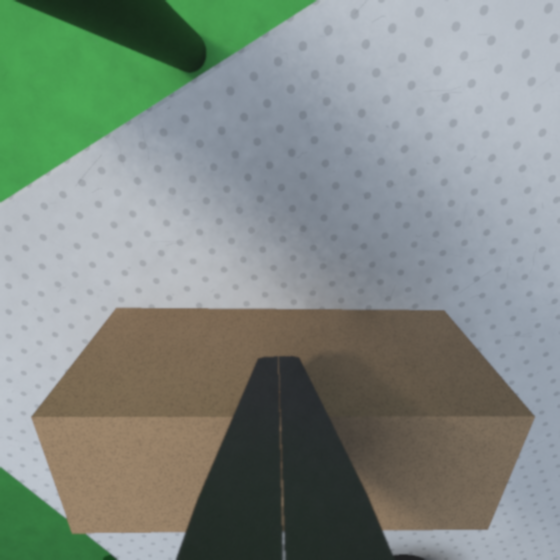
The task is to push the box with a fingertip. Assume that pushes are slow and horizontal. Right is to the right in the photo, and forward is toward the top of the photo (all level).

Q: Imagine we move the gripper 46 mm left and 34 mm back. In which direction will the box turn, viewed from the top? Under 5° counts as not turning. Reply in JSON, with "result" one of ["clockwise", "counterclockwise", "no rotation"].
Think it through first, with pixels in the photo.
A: The push goes from [278, 360] to [170, 425].
In the photo, it goes mostly left.
The center of mass is at [282, 407]. Projected to the push's height, it's at [284, 454].
The push's line passes above the center of mass.
Pushing left, above the center of mass, turns it counterclockwise.
Answer: {"result": "counterclockwise"}

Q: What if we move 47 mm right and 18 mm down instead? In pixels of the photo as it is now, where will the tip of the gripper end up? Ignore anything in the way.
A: [385, 333]

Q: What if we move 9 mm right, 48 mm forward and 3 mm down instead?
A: [304, 239]
